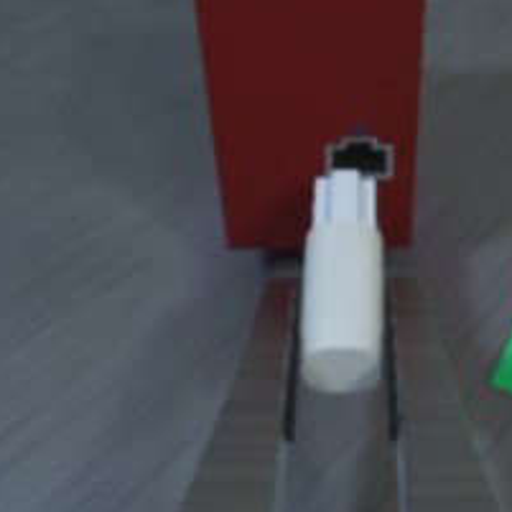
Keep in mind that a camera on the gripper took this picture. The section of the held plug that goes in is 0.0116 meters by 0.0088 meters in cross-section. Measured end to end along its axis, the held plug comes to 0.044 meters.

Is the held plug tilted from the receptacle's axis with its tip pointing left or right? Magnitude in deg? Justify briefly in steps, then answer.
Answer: Tip at [345, 190]
30 mm back along its center line: [343, 305]
If it were straight, that would be at [344, 303]
The difference has a component of 1.5 px left
At about 5.69 px/mm, that's 1.5 / 5.69 = 0.3 mm
Its tail end leans asin(0.3 / 30) = 1° that way, so its tip points right
Final answer: Right, 1°

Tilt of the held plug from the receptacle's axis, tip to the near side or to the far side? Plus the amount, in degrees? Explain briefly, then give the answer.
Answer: Tip at [345, 190]
30 mm back along its center line: [343, 305]
If it were straight, that would be at [344, 303]
The difference has a component of 1.9 px to the far side
At about 3.8 px/mm, that's 1.9 / 3.8 = 0.5 mm
Its tail end leans asin(0.5 / 30) = 1° that way, so its tip points to the near side
Final answer: Near side, 1°

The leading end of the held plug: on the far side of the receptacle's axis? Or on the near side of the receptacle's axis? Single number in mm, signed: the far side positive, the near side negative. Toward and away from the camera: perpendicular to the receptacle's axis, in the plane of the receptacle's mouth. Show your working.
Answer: Tip at [345, 190], receptacle at [359, 162]
Gap along the axis ≈ 8.3 mm
Pushed straight in, it lands at [345, 164]
Its miss has a component of 2.1 px to the far side
Scale that way ≈ 3.64 px/mm
Offset = 2.1 / 3.64 = 0.6 mm
Final answer: 0.6

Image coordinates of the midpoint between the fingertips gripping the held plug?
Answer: [343, 283]

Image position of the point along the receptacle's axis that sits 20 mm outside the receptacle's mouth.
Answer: [360, 227]

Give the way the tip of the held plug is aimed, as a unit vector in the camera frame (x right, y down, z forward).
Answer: [-0.01, -0.63, 0.78]

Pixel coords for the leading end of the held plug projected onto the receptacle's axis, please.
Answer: [359, 188]
